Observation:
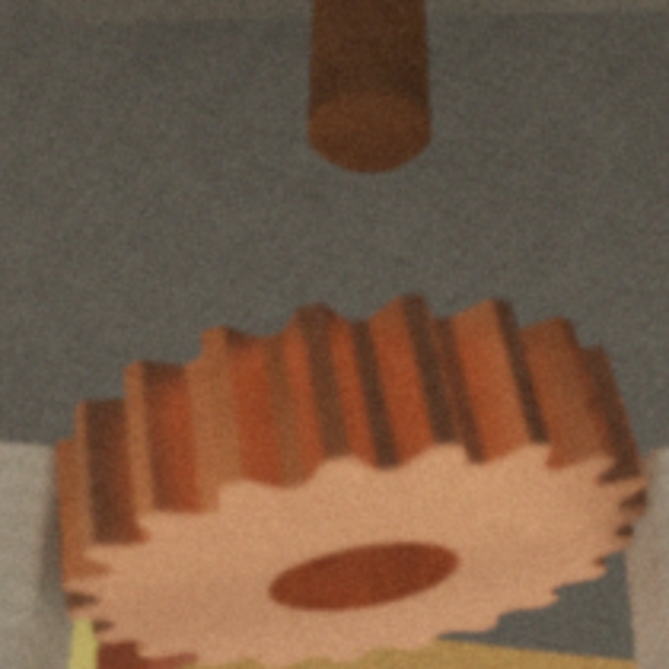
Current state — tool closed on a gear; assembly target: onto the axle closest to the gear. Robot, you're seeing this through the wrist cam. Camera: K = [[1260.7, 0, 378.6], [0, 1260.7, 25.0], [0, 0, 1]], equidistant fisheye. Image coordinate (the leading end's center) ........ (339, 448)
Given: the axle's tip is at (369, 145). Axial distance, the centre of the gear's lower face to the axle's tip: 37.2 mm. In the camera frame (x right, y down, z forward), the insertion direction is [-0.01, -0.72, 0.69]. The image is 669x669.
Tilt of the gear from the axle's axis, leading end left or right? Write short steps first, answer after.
Leading end at (339, 448)
10 mm back along its center line: (358, 548)
If it were straight, that would be at (339, 550)
The difference has a component of 19.2 px right
At about 11.54 px/mm, that's 19.2 / 11.54 = 1.7 mm
Its back end leans asin(1.7 / 10) = 10° that way, so its leading end points left
So: left
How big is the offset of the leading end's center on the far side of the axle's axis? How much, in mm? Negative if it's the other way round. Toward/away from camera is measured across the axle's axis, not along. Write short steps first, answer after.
Leading end at (339, 448), axle at (369, 145)
Gap along the axis ≈ 37.2 mm
Pushed straight on, it lands at (342, 131)
Its miss has a component of 13.9 px to the near side
Scale that way ≈ 5.74 px/mm
Offset = 13.9 / 5.74 = 2.4 mm
So: -2.4
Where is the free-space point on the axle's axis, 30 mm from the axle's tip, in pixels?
(371, 391)
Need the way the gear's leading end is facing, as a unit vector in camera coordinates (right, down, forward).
[-0.18, -0.70, 0.69]
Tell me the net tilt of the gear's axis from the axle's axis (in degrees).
10°
